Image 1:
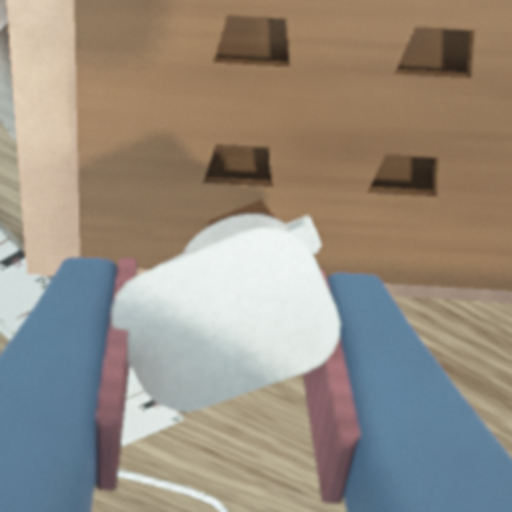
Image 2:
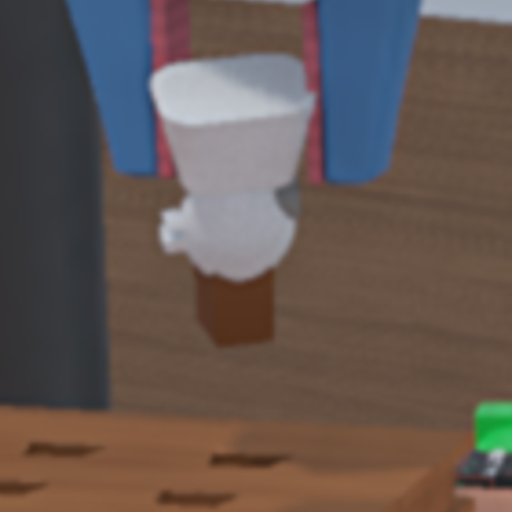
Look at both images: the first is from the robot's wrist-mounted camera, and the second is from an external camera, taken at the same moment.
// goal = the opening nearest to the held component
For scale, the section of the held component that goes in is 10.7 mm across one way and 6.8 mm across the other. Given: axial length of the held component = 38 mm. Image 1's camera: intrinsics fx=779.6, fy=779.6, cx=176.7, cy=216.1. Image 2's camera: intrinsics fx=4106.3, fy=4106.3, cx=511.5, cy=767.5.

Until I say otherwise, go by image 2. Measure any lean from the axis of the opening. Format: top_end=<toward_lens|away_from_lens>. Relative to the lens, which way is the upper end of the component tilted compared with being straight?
top_end=toward_lens
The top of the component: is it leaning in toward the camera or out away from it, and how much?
In toward the camera, 23 degrees
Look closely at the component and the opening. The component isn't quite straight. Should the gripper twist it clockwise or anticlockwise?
clockwise
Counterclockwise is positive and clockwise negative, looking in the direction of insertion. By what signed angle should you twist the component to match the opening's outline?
-30°
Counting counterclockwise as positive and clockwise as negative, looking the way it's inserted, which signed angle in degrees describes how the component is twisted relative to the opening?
30°
